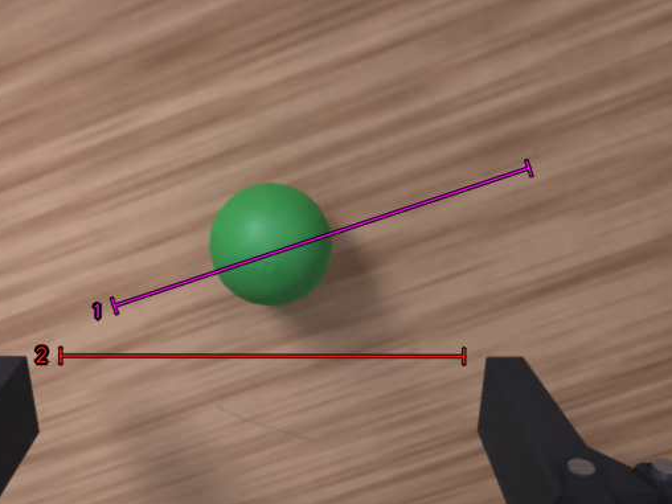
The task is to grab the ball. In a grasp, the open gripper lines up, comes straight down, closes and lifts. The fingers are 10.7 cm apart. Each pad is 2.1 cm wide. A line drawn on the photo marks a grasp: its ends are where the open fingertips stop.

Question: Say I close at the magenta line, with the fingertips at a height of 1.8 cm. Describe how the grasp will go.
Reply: It's held firmly, and lifts cleanly.
